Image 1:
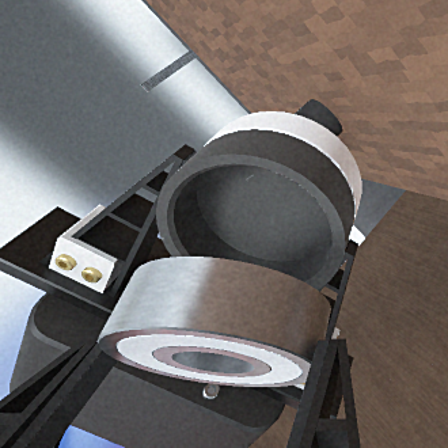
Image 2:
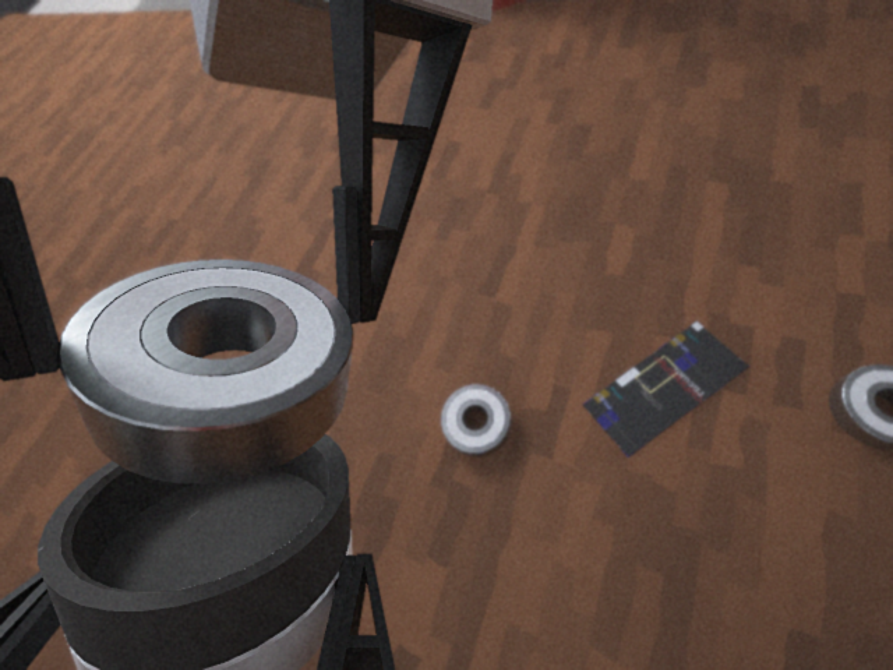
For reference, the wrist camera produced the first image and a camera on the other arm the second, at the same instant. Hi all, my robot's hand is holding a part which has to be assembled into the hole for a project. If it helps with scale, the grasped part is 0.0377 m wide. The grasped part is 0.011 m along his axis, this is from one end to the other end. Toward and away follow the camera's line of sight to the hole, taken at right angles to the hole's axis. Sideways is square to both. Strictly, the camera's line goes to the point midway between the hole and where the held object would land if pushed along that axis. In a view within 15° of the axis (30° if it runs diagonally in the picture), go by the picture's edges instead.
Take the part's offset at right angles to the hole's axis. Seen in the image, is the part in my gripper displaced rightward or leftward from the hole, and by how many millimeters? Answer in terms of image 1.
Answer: Rightward, 4.0 mm

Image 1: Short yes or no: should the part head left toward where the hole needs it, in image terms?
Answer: Yes

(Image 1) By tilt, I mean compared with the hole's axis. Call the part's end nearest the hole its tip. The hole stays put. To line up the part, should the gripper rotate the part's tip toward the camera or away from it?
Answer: Rotate the tip 19° away from the camera.

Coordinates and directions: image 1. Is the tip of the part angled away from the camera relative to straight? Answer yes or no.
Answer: no

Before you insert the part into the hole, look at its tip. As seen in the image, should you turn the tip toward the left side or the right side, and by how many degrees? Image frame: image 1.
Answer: The right side, 10 degrees

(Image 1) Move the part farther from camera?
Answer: Yes

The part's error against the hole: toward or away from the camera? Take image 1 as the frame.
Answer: Toward
